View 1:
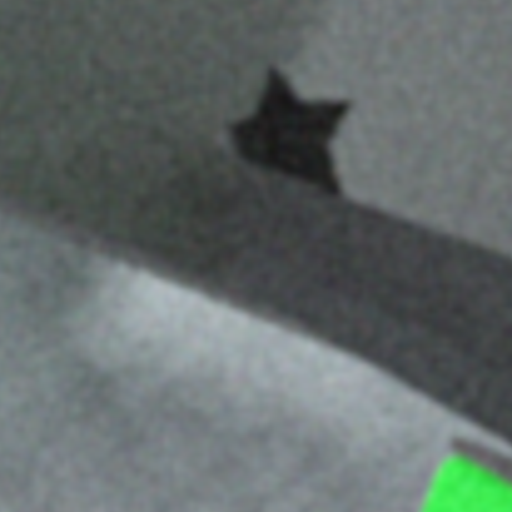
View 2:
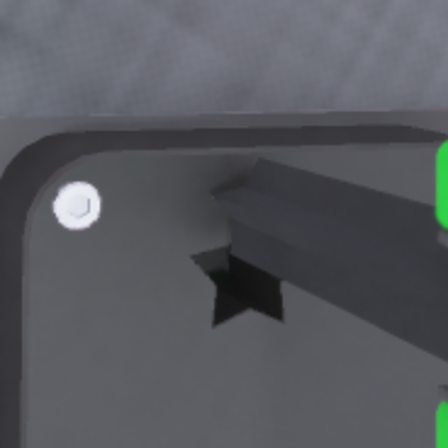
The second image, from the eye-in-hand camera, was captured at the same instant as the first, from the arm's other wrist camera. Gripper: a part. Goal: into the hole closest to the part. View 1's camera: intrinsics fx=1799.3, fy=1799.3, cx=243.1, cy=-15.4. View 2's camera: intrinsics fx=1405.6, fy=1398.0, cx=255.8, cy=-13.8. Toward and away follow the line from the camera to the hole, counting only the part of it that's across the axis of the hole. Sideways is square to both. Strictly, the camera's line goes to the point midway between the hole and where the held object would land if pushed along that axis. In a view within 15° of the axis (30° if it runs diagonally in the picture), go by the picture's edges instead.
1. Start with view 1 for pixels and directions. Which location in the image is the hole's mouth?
[287, 143]
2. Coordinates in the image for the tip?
[266, 228]
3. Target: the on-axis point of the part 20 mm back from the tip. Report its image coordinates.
[353, 267]
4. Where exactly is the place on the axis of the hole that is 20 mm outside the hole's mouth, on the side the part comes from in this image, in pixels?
[378, 164]
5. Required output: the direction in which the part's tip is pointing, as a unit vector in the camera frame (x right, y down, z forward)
[-0.31, -0.02, 0.95]
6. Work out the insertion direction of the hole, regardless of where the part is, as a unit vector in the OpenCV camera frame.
[-0.33, 0.00, 0.95]
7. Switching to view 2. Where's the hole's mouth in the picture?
[249, 273]
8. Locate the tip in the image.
[259, 209]
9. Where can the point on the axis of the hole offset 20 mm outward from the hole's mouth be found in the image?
[315, 313]
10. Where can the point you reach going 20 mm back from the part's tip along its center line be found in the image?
[328, 236]
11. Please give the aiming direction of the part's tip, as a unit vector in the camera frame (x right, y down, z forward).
[-0.33, 0.02, 0.94]
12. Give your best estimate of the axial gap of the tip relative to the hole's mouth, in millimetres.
3.0 mm
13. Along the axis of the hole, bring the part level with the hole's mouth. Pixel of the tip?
[250, 205]
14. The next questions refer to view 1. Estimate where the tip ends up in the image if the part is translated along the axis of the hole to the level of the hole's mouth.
[254, 224]
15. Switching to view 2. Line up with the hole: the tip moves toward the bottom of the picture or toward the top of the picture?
down
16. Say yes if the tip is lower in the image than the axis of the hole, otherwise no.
no
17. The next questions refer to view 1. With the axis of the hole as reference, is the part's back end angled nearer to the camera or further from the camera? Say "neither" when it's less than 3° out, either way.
neither
